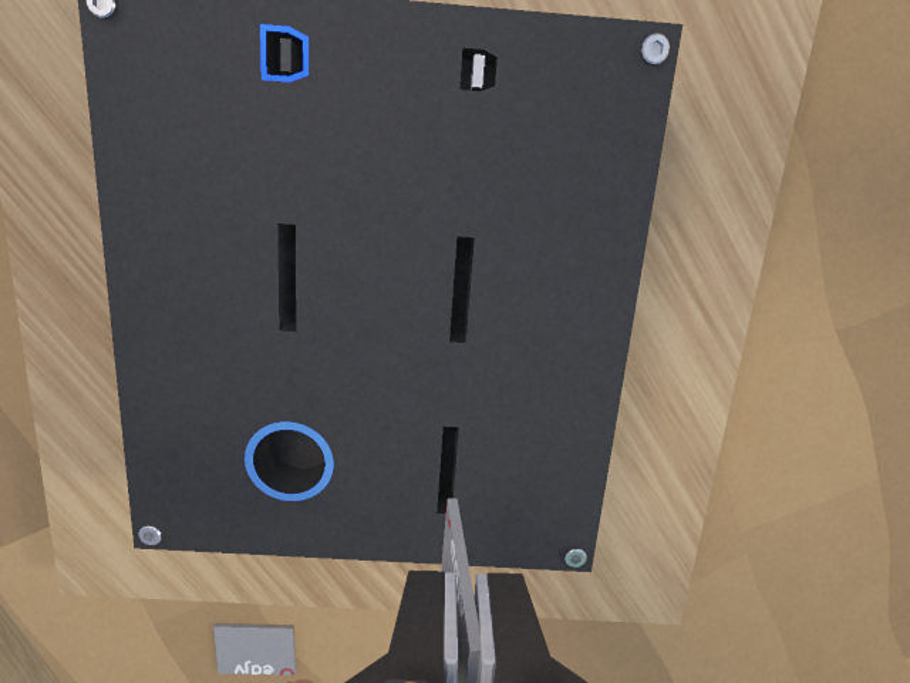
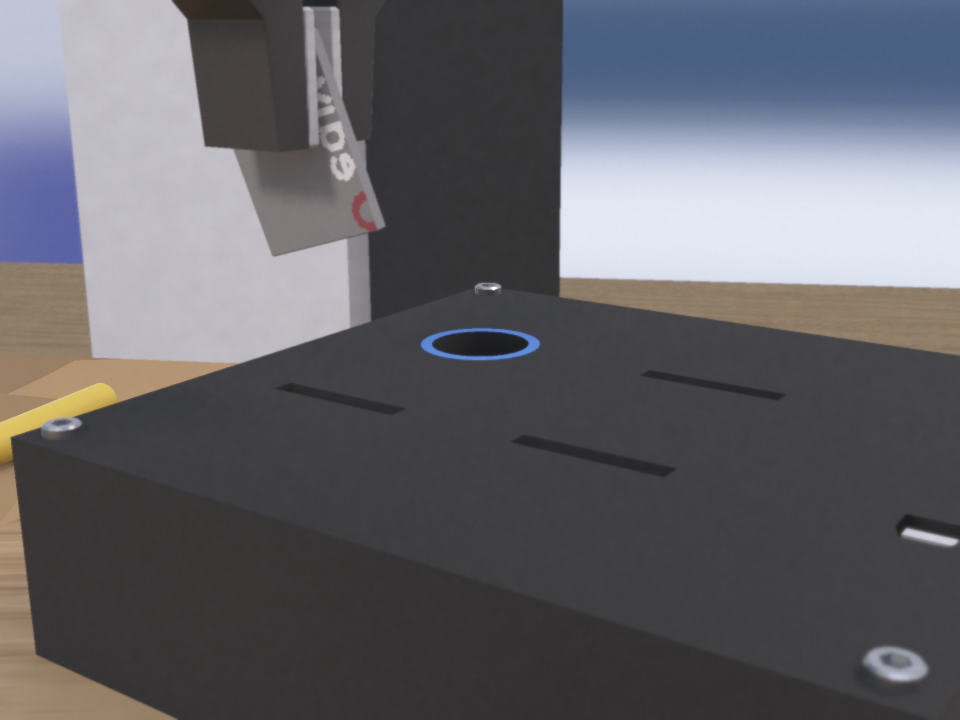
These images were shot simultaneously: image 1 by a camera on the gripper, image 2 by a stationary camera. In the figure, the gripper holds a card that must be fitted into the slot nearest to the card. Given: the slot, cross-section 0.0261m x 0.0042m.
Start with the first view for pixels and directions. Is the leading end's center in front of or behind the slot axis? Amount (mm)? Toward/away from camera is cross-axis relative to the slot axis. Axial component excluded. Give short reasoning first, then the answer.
The first view: leading end at (448, 535), slot at (447, 471)
The second view: leading end at (327, 242), slot at (338, 398)
Let g be the gap along the axis, d the offset away from the first view's camera, and s the offset to the right in the first view
s ≈ 0.2 mm
In the first view it looks 13.8 mm out along the axis: 0.49 g + 0.87 d = 13.8
In the second view it looks 25.5 mm out along the axis: 0.95 g + 0.19 d - 0.24 s = 25.5
Solving: g = 26.7 mm, d = 0.8 mm
Answer: Behind, 0.8 mm

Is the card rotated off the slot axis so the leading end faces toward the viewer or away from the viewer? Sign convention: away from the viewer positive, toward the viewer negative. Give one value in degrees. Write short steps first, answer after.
Leading end at (448, 535)
30 mm back along its center line: (468, 675)
If it were straight, that would be at (449, 643)
The difference has a component of 39.1 px away from the viewer
At about 4.6 px/mm, that's 39.1 / 4.6 = 8.5 mm
Its rear end leans asin(8.5 / 30) = 16° that way, so its leading end points toward the viewer
Answer: -16

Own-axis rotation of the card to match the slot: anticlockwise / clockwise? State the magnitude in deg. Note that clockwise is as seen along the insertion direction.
Clockwise, 1°

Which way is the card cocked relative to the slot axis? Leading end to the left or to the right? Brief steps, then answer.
Leading end at (448, 535)
30 mm back along its center line: (468, 675)
If it were straight, that would be at (449, 643)
The difference has a component of 19.7 px to the right
At about 5.75 px/mm, that's 19.7 / 5.75 = 3.4 mm
Its rear end leans asin(3.4 / 30) = 7° that way, so its leading end points to the left
Answer: Left

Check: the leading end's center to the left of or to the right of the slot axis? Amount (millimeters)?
Right, 0.2 mm

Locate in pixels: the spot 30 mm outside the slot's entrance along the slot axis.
(447, 541)

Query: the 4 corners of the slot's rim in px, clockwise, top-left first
(443, 426), (459, 427), (451, 514), (436, 513)

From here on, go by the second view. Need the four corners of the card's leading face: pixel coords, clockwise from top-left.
(272, 257), (280, 253), (385, 227), (378, 230)

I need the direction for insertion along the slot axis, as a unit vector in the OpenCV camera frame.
[0.01, 0.96, 0.27]

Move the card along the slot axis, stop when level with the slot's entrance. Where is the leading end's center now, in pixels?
(333, 397)

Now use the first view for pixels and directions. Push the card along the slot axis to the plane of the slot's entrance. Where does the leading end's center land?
(448, 474)

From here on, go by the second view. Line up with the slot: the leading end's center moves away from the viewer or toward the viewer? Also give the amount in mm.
Toward, 0.4 mm
